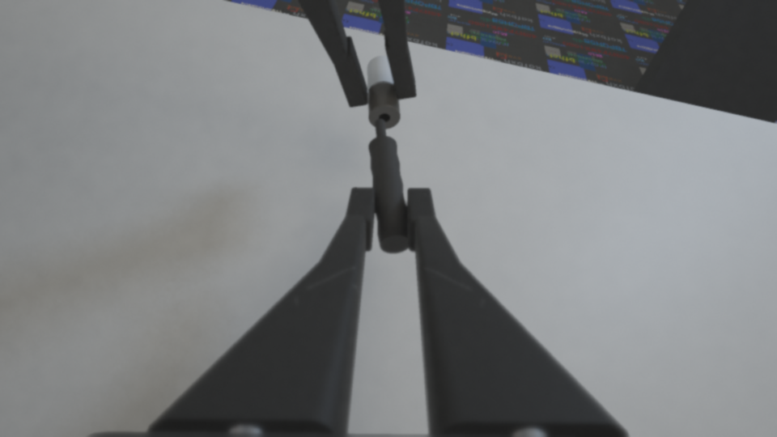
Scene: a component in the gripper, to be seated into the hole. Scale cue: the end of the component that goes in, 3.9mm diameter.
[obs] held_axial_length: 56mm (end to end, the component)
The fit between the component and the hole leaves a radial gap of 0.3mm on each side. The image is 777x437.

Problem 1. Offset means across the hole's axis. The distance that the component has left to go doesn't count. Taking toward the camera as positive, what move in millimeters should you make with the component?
-5.2 mm
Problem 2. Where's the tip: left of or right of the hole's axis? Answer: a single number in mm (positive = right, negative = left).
-1.9
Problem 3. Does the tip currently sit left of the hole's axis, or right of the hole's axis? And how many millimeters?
left, 1.9 mm
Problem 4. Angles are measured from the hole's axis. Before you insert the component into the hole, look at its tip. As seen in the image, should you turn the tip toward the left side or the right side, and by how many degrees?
The right side, 3 degrees
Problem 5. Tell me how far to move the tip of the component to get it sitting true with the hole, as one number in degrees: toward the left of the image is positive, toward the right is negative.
-3°
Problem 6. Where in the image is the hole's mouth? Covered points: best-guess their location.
(384, 118)
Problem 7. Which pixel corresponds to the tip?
(379, 122)
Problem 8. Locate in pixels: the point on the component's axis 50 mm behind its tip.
(393, 230)
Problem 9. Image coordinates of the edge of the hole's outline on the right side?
(390, 117)
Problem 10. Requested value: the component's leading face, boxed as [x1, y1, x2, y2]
[374, 118, 384, 126]
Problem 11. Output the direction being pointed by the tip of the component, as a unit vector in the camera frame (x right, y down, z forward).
[-0.10, -0.78, 0.62]
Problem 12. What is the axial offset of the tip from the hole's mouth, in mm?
8.3 mm
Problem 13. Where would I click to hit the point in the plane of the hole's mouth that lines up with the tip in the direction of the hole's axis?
(378, 107)
